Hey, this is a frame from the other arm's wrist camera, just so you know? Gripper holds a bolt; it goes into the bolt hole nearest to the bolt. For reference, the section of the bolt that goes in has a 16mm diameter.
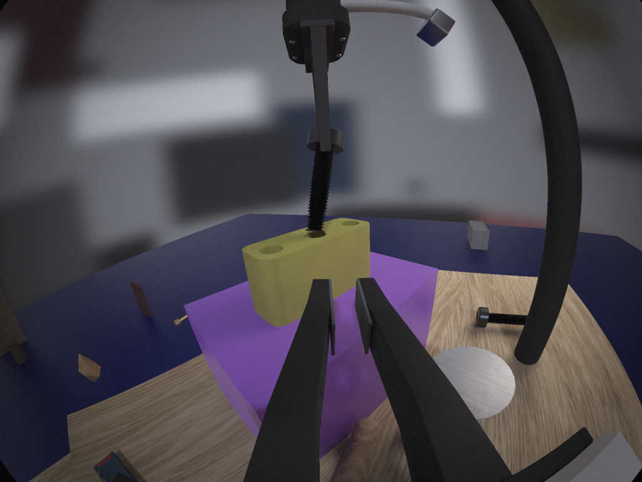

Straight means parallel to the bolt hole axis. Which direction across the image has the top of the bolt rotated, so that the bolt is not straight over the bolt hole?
Right

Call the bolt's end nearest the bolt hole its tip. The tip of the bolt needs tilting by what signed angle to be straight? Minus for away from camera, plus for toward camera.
-15°
